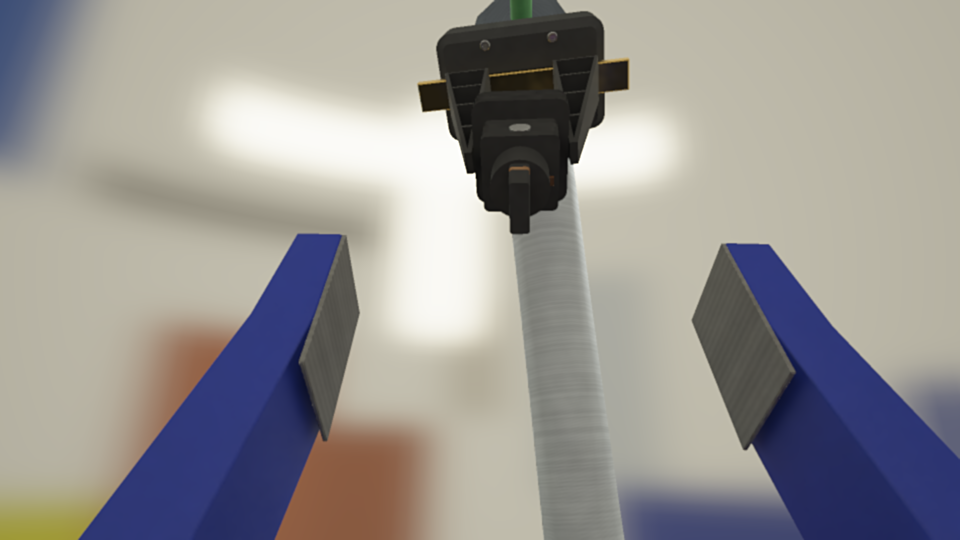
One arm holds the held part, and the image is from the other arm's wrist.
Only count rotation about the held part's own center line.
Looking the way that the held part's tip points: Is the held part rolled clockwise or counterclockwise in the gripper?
Counterclockwise
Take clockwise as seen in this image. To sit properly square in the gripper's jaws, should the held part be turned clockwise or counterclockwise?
Counterclockwise
